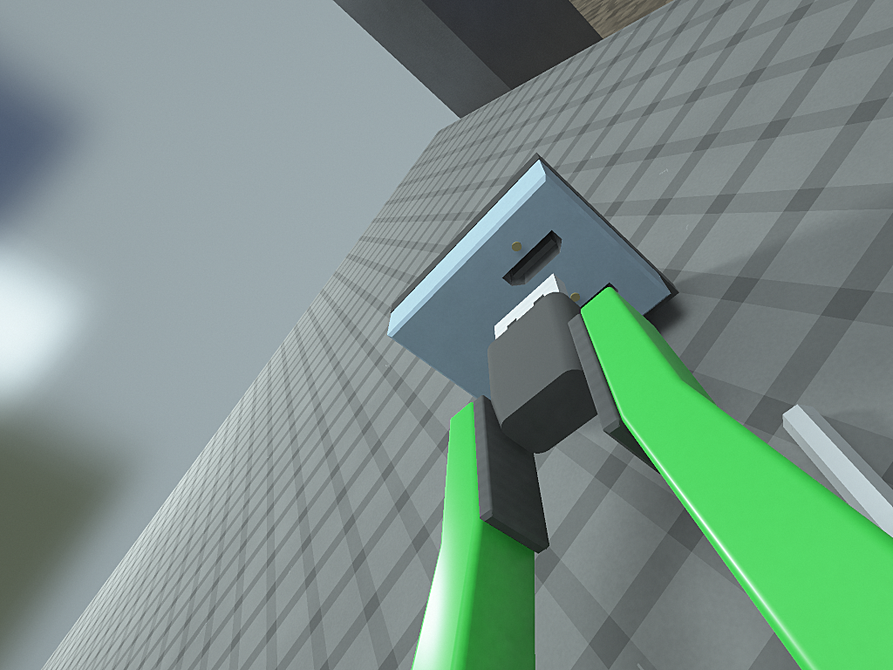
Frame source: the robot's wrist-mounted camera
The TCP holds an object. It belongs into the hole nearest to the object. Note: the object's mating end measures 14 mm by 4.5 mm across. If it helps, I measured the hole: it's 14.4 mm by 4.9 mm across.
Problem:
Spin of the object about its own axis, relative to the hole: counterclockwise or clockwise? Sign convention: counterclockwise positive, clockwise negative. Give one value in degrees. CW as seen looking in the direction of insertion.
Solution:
0
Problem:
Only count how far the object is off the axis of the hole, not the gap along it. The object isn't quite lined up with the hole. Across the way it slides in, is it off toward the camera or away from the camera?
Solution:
toward
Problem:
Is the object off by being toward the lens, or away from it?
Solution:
Toward the lens, 2.9 mm.
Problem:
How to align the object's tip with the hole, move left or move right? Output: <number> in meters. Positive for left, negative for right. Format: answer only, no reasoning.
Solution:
-0.0025
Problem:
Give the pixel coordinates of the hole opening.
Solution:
[534, 261]
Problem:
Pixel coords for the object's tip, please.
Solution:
[531, 307]
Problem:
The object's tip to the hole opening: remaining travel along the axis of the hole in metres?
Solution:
0.0228 m
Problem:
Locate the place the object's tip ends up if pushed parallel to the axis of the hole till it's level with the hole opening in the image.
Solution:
[519, 252]
